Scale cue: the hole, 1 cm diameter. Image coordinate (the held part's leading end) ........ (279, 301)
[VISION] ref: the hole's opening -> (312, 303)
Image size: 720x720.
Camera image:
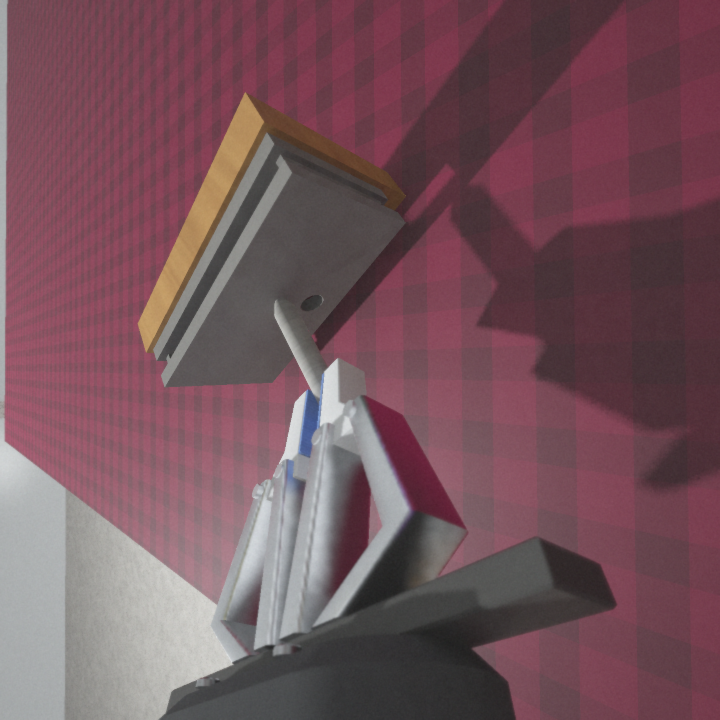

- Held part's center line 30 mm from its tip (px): (311, 361)
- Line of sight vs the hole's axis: 56°
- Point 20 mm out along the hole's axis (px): (331, 339)

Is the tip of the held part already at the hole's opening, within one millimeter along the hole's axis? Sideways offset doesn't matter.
Yes
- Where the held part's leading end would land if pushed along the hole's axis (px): (279, 300)
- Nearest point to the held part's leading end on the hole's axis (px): (312, 303)

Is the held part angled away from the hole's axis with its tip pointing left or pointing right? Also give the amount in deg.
Left, 1°

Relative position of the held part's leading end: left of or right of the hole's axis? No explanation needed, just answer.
Left

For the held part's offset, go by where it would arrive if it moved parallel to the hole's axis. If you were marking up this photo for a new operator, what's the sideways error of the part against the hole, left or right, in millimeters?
Left, 11.3 mm

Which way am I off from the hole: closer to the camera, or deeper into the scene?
Closer to the camera.

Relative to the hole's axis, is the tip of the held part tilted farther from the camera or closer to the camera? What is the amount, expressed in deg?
Closer, 1°
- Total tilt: 1°
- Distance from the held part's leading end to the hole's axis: 16.2 mm
